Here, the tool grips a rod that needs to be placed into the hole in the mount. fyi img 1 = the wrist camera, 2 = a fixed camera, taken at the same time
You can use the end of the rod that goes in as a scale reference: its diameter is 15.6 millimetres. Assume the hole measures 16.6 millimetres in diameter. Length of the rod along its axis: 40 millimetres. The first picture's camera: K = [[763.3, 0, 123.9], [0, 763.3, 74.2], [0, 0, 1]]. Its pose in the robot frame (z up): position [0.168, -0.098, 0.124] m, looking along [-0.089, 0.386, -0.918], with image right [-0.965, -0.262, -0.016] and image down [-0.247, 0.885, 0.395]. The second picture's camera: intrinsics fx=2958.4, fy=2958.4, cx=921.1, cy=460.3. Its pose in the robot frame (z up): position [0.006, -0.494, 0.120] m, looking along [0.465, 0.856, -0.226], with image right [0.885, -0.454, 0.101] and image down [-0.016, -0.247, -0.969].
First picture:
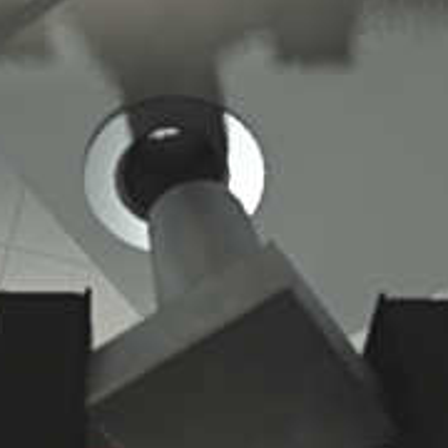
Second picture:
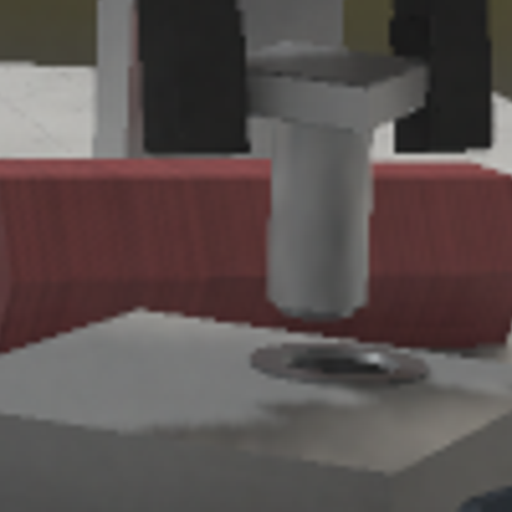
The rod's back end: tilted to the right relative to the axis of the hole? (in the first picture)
yes
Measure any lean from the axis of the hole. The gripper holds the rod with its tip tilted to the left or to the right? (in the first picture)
The tip is tilted to the left.
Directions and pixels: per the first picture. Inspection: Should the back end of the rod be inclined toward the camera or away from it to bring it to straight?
The back end should be inclined 3° away from the camera.
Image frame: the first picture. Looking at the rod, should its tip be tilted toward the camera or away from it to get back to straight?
toward
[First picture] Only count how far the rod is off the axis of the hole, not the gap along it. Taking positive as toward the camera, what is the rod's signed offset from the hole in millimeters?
-2.6 mm
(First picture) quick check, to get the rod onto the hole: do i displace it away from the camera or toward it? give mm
toward the camera, 2.6 mm
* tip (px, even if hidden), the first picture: [196, 219]
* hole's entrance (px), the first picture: [172, 178]
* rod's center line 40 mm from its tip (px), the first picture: [247, 422]
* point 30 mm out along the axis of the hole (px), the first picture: [182, 304]
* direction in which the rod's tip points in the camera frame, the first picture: [-0.04, -0.34, 0.94]
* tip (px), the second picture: [316, 310]
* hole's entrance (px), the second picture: [339, 361]
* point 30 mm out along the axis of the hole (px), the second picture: [350, 177]
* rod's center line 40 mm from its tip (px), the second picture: [325, 64]
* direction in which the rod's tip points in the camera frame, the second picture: [-0.09, 0.95, 0.30]
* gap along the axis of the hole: 8.1 mm
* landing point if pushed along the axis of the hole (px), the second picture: [314, 359]
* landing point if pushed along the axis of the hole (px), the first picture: [193, 191]
